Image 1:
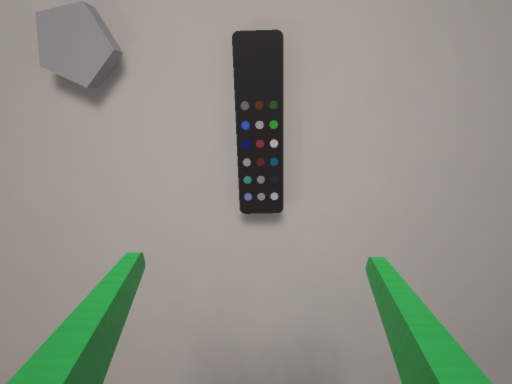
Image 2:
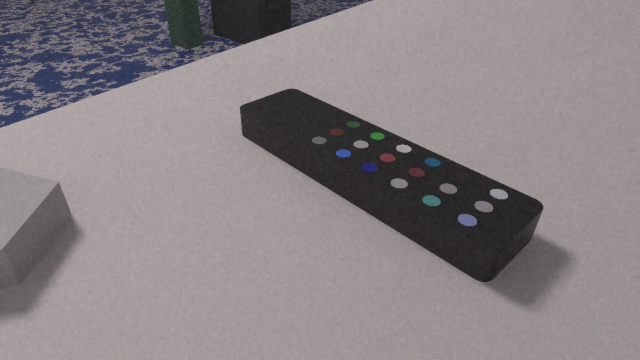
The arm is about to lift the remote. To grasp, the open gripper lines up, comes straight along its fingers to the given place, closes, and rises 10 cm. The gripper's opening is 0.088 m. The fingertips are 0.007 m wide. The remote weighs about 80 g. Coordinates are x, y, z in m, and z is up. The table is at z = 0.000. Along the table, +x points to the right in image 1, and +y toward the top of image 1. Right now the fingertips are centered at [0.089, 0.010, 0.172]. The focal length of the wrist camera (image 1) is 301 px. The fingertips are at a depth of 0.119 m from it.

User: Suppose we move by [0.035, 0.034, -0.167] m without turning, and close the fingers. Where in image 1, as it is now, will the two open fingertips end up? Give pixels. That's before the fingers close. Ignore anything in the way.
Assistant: [247, 130] and [346, 132]

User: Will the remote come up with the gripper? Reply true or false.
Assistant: false
